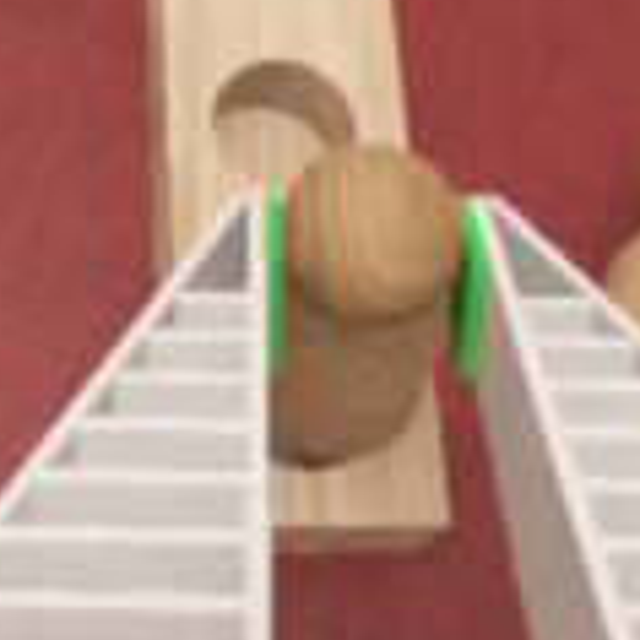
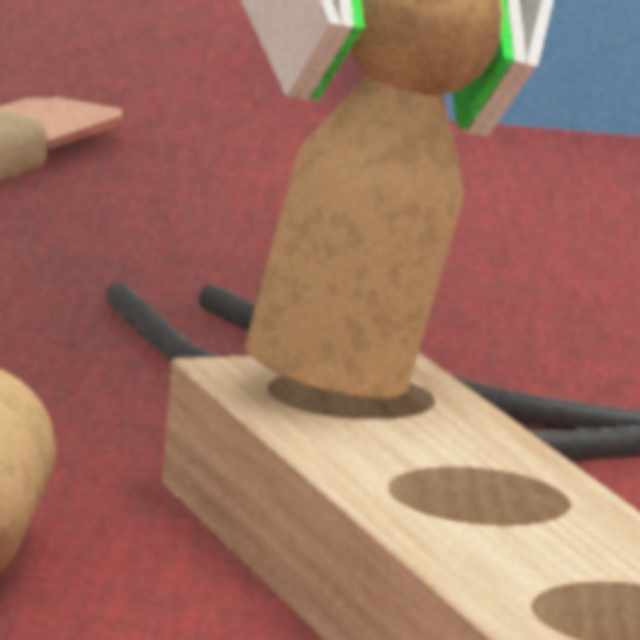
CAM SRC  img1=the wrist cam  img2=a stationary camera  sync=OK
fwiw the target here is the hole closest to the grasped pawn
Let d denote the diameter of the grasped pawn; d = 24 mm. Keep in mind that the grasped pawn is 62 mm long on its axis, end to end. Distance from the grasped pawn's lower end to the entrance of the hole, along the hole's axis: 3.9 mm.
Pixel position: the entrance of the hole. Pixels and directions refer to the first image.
x=305, y=391
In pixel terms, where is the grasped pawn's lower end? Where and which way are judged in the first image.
x=340, y=380
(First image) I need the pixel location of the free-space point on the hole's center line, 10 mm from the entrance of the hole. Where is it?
x=320, y=370
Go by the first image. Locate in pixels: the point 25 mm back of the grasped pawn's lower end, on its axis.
x=353, y=318
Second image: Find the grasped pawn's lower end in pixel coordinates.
x=325, y=369
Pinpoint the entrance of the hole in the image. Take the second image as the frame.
x=351, y=394
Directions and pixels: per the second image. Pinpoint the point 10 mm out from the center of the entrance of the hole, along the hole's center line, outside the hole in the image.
x=357, y=326
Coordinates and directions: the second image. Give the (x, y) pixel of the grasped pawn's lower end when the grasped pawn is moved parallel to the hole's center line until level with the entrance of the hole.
x=323, y=396
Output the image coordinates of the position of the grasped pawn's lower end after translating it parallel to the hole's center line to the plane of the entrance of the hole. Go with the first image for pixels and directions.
x=334, y=388
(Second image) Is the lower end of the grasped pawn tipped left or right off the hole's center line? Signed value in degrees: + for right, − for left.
-10.1
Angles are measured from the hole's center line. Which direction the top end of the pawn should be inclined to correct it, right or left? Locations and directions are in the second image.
It should be inclined to the left.
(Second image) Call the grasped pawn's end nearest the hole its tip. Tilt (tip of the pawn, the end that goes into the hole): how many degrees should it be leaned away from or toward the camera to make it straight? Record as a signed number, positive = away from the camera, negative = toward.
2.9°
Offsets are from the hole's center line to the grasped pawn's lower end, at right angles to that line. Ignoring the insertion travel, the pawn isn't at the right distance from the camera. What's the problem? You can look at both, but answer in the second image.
It's too close to the camera.
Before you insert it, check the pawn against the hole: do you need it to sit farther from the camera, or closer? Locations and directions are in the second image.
Farther
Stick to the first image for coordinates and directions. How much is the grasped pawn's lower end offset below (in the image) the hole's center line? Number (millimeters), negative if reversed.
-1
